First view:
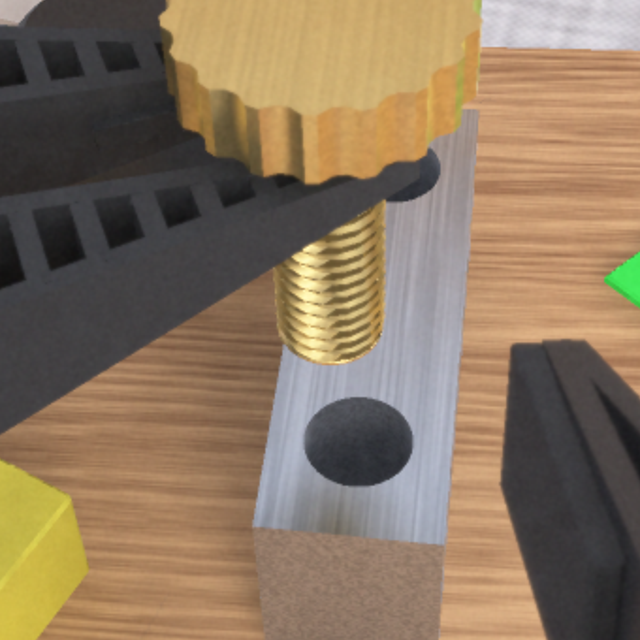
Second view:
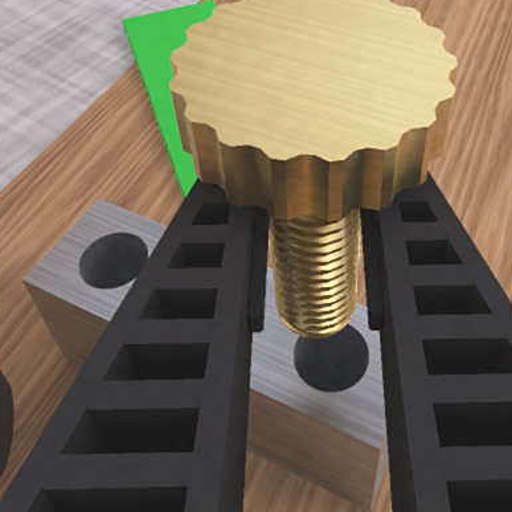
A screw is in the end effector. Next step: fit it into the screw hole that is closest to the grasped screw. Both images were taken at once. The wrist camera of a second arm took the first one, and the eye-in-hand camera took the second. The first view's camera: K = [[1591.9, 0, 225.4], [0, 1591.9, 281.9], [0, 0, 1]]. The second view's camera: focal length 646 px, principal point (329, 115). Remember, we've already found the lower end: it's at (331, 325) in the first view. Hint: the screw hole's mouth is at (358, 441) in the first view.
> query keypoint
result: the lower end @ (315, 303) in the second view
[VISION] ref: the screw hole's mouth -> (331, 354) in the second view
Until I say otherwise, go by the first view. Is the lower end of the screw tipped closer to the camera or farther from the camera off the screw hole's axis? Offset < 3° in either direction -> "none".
none
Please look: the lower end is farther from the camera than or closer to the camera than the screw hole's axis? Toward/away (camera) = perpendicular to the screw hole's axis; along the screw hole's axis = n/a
Farther
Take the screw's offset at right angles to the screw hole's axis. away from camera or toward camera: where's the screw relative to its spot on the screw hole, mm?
away from camera, 2.3 mm
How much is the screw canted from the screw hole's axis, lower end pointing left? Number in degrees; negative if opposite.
0
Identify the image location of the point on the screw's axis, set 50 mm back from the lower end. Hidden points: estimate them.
(322, 69)
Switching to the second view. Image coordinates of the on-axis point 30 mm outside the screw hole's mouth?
(333, 279)
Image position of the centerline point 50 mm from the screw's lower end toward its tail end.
(314, 114)
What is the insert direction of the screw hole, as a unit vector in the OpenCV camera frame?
[-0.01, 0.74, 0.67]
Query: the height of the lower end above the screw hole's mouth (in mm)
26.0 mm
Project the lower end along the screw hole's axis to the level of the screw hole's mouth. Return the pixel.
(316, 366)
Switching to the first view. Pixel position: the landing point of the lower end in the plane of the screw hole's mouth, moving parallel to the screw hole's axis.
(334, 429)
